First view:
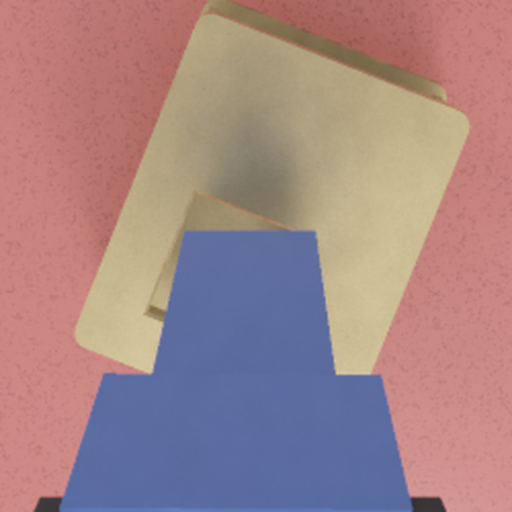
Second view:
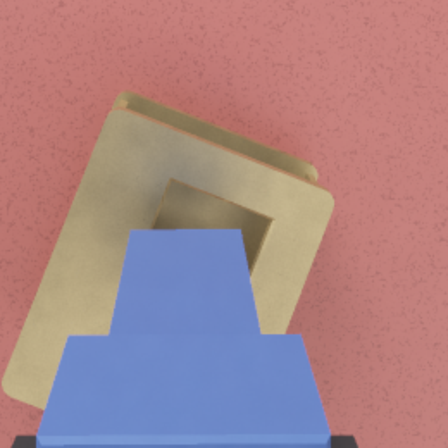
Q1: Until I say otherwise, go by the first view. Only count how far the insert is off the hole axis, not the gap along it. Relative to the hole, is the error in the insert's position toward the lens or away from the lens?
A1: Toward the lens

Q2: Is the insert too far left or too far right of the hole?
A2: right

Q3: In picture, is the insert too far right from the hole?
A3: Yes

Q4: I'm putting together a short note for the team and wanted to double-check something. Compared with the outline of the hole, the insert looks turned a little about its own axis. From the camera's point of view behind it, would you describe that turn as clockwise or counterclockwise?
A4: Counterclockwise

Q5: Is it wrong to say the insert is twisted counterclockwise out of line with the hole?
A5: No
